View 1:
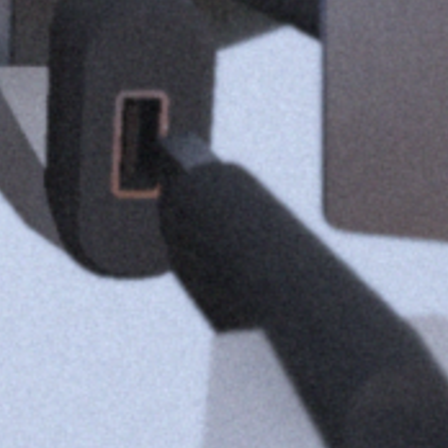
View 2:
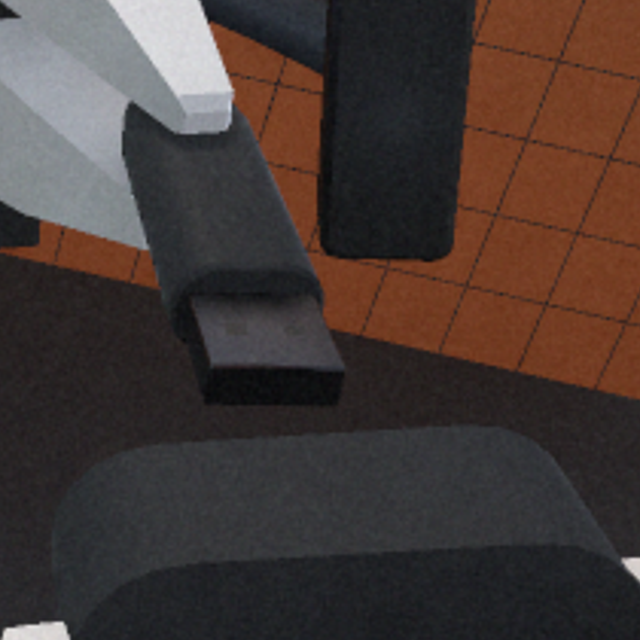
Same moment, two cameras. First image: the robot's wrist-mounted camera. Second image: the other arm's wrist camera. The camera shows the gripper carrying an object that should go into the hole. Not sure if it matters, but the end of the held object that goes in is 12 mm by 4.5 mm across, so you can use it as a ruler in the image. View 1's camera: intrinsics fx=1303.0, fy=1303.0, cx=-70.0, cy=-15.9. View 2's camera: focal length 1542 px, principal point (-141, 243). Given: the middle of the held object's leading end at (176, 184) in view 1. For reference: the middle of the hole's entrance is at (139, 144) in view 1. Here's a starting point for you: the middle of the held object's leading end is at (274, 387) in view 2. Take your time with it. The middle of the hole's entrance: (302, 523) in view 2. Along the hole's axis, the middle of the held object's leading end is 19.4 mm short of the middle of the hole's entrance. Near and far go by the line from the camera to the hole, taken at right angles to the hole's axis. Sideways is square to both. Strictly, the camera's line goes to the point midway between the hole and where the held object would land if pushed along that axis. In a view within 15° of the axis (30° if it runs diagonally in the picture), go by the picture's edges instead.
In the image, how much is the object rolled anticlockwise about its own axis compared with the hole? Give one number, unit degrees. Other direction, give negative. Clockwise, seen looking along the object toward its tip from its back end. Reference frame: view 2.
5
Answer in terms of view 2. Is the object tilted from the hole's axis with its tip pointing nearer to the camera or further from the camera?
further
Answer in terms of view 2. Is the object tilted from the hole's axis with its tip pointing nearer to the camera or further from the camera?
further
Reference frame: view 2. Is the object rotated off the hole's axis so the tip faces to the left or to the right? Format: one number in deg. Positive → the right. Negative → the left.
-2
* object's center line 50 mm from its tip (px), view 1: (387, 427)
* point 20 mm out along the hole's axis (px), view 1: (176, 205)
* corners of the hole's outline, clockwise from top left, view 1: (122, 96), (162, 96), (157, 191), (117, 191)
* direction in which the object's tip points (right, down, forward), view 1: [-0.13, -0.21, 0.97]
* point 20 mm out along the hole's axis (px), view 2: (247, 385)
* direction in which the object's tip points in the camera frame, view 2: [-0.01, 0.52, -0.85]
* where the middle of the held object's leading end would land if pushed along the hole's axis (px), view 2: (331, 522)
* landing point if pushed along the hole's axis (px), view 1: (140, 127)
